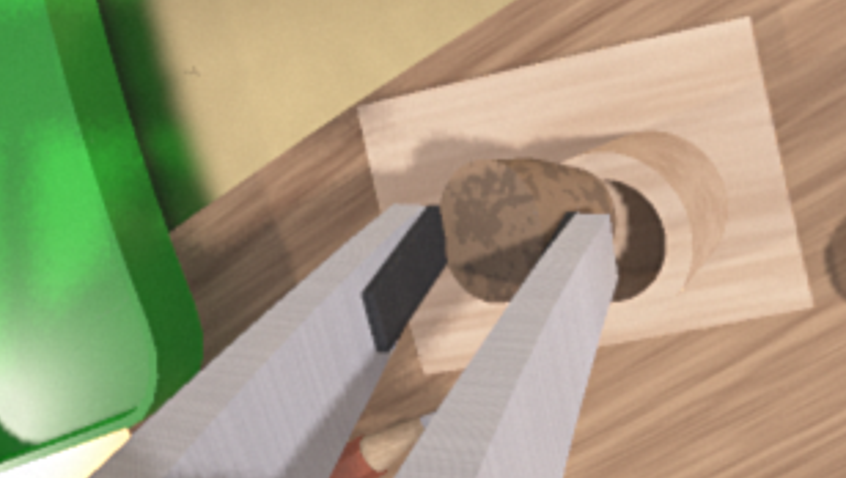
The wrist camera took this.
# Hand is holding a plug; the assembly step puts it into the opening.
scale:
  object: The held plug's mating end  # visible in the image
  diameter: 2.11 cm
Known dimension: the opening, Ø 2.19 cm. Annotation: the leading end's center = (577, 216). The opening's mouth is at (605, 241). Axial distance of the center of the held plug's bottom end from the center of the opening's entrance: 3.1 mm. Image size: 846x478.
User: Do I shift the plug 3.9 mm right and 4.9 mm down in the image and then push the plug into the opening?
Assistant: Not yet. Swing the plug's tail end 21° right and 3° down in the image, pivoting on its leading end. Then make that move, and slide it straight in.
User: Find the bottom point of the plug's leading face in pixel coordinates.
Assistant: (578, 264)
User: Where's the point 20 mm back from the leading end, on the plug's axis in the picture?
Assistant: (500, 229)
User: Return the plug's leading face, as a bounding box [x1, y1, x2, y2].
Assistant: [541, 168, 615, 264]
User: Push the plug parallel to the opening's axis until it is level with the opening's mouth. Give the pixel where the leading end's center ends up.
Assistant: (582, 213)
